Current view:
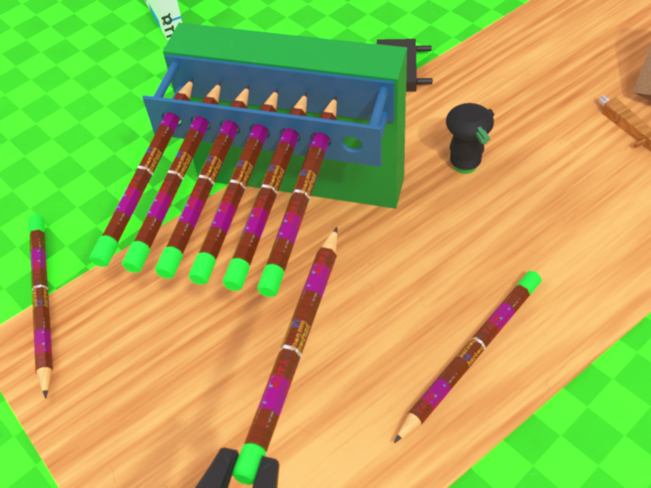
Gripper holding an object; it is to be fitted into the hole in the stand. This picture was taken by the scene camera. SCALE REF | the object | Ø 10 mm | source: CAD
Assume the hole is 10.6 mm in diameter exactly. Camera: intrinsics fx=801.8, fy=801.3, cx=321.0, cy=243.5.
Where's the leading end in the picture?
(336, 227)

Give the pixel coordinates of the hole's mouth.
(351, 144)

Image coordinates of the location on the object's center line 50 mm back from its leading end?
(307, 305)

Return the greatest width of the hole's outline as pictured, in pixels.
19 px

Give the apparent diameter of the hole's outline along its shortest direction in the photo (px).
13 px

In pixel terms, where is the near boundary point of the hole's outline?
(353, 138)

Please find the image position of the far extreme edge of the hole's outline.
(349, 150)

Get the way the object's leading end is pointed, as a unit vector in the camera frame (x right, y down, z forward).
[0.28, -0.72, 0.63]

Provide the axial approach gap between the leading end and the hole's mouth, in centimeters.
5.9 cm

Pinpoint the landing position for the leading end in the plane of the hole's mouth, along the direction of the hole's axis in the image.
(362, 143)

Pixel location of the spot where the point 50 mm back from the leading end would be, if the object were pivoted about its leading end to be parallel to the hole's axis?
(310, 311)

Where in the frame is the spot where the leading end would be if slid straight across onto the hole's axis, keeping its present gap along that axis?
(324, 228)

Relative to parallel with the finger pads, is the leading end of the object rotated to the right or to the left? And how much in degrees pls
right, 1.3°

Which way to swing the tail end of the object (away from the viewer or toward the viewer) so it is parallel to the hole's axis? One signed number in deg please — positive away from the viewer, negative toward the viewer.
4.2

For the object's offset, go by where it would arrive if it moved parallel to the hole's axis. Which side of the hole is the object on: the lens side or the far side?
the lens side

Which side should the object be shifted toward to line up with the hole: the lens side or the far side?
the far side

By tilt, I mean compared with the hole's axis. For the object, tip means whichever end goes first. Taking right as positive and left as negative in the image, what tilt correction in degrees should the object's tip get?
-2.4°

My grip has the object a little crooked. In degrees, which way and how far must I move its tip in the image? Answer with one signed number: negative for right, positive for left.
2.4°
